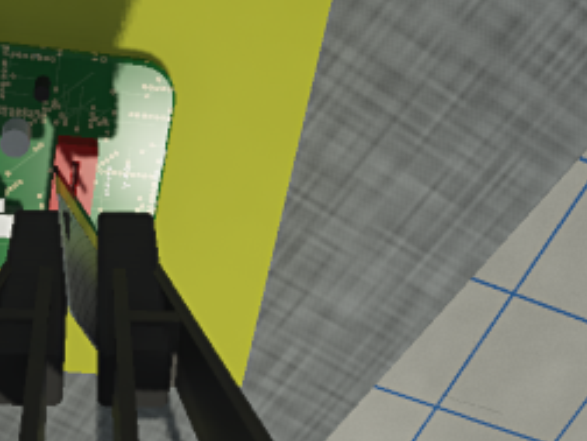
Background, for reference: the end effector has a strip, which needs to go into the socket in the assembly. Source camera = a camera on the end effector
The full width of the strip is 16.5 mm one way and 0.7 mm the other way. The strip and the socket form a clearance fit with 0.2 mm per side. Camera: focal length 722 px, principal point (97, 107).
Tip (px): (74, 196)
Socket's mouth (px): (71, 198)
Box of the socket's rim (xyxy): [64, 161, 79, 234]
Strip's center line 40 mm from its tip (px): (95, 341)
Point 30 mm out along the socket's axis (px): (72, 275)
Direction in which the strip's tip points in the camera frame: [-0.10, -0.43, 0.90]
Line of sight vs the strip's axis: 33 deg
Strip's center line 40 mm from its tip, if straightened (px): (76, 317)
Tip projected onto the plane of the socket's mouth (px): (74, 177)
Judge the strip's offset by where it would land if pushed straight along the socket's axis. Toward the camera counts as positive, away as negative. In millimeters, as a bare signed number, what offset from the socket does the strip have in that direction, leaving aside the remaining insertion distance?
5
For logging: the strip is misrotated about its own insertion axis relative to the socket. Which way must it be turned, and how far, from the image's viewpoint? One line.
clockwise 35 degrees
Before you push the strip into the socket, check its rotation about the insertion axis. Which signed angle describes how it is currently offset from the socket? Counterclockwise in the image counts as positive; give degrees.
+35°
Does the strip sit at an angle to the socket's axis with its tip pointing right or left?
Left
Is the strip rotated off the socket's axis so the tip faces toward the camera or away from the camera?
Toward
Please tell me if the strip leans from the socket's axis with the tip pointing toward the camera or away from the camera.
Toward
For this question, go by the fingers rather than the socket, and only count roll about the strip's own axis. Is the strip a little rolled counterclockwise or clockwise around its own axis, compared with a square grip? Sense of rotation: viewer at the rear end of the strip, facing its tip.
Counterclockwise
